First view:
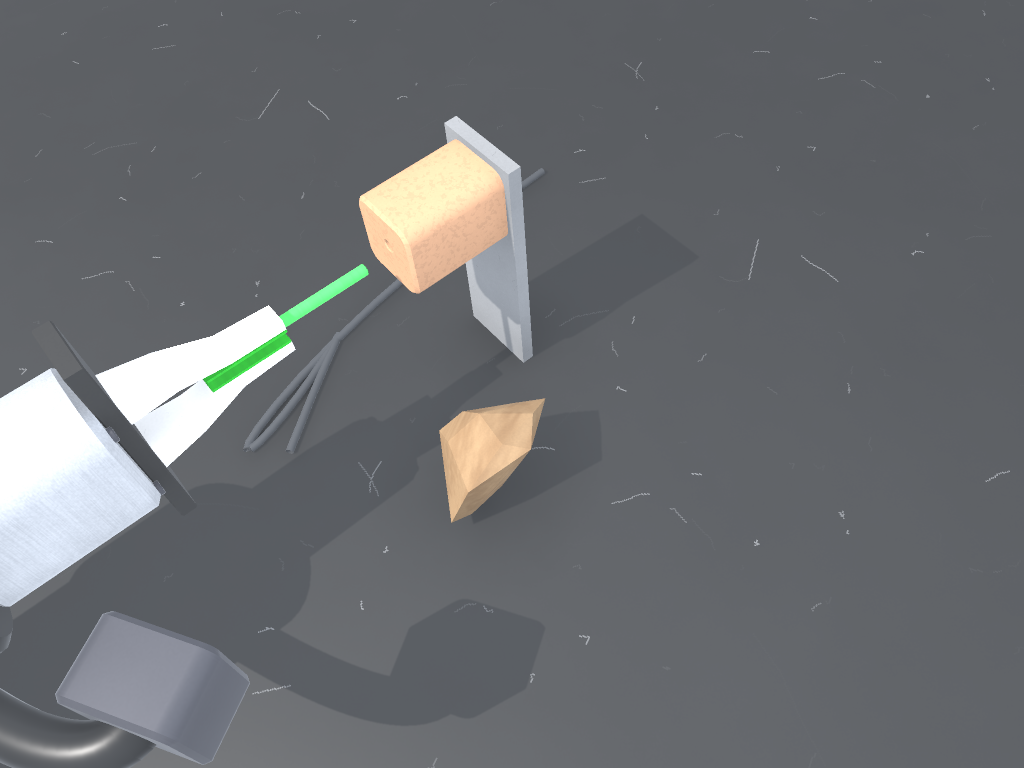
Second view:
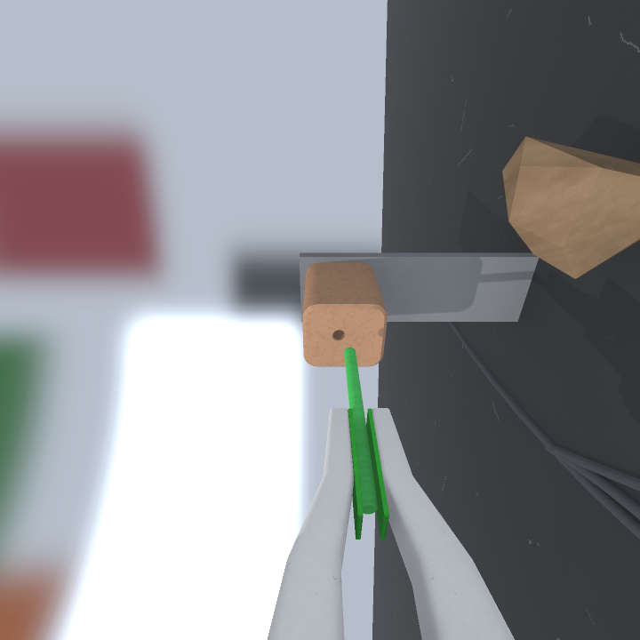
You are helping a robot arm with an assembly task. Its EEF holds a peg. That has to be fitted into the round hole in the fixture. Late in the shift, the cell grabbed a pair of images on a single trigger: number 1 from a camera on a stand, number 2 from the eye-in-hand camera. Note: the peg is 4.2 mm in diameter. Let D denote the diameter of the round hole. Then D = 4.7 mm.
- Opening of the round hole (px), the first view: [388, 245]
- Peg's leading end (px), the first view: [365, 268]
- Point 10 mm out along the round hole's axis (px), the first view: [365, 260]
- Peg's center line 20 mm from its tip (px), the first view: [317, 299]
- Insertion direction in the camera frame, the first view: [0.76, -0.56, 0.32]
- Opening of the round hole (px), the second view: [339, 335]
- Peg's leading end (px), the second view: [349, 351]
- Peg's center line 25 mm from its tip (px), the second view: [355, 399]
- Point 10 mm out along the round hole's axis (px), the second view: [340, 350]
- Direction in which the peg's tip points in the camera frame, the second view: [0.00, -0.52, 0.86]
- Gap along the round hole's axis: 1.1 cm
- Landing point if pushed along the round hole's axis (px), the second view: [347, 335]
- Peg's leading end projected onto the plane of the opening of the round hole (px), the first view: [390, 252]
